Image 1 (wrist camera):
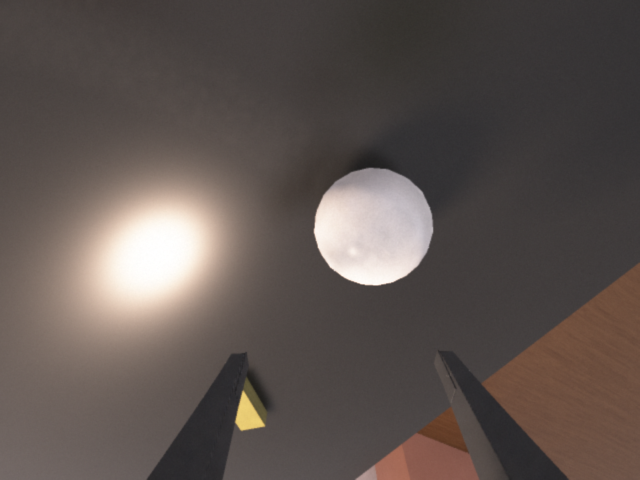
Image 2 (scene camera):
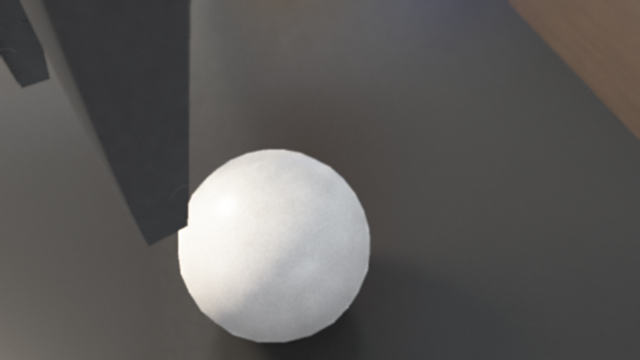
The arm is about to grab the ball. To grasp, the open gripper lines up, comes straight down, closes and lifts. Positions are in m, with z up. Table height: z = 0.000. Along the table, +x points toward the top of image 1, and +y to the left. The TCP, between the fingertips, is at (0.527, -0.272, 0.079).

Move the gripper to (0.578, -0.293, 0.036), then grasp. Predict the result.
It's held firmly, and lifts cleanly.

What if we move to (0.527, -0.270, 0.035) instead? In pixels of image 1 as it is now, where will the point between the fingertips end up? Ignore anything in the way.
(331, 295)

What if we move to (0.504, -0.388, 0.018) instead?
(509, 305)

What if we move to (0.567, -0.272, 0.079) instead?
(345, 281)

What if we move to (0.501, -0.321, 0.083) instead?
(445, 402)
